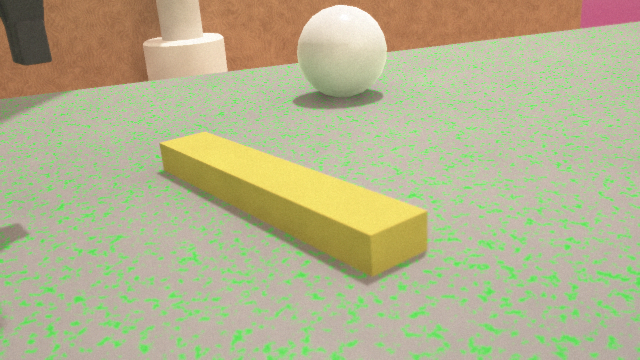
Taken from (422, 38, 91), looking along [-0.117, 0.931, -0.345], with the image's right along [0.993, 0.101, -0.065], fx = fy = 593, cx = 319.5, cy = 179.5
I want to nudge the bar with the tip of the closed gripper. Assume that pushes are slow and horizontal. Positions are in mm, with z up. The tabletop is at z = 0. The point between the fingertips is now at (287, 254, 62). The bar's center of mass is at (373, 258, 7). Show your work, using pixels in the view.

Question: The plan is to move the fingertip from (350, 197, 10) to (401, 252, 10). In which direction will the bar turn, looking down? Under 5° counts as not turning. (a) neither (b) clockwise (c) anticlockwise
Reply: Center of mass: (267, 186)
Path: (159, 250) to (337, 183)
Looking along the push, its line passes 25 mm right of the center of mass.
Pushing on the right turns it counterclockwise.
Answer: c
